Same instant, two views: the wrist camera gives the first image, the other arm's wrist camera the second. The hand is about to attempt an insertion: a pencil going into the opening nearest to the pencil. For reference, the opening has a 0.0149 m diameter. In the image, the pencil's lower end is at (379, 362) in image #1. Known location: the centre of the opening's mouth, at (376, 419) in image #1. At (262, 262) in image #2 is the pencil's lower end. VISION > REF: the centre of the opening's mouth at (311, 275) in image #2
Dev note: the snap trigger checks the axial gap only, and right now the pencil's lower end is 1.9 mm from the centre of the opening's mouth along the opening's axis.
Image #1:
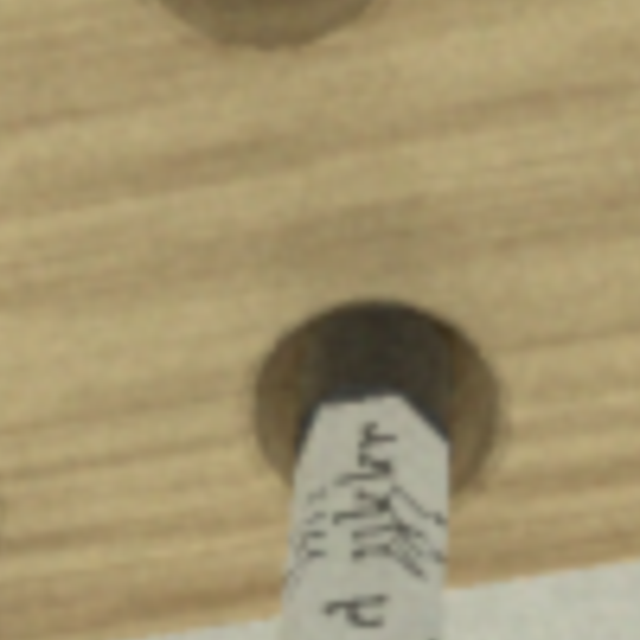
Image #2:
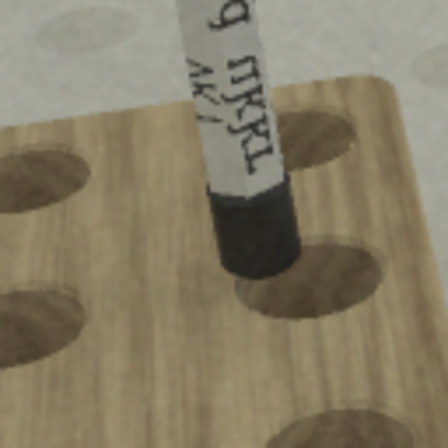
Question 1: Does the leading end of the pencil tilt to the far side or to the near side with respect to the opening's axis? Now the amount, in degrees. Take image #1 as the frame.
0°

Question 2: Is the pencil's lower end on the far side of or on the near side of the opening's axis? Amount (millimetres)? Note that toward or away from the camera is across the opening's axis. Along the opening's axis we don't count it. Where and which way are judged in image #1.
5 mm to the near side

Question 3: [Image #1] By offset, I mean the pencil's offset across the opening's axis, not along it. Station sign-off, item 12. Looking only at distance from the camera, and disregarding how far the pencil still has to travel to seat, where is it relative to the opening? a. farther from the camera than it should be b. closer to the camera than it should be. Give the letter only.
b
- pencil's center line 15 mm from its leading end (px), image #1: (369, 501)
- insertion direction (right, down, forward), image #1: [-0.02, -0.60, 0.80]
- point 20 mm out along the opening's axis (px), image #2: (284, 110)
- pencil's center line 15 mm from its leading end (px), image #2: (240, 140)
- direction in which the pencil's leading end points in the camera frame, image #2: [0.06, 0.85, 0.52]
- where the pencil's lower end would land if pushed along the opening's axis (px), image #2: (265, 277)
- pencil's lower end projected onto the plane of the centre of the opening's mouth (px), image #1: (379, 345)

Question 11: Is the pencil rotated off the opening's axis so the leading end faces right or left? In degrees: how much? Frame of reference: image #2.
0°

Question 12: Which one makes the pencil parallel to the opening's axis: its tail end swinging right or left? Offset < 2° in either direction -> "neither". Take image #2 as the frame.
neither
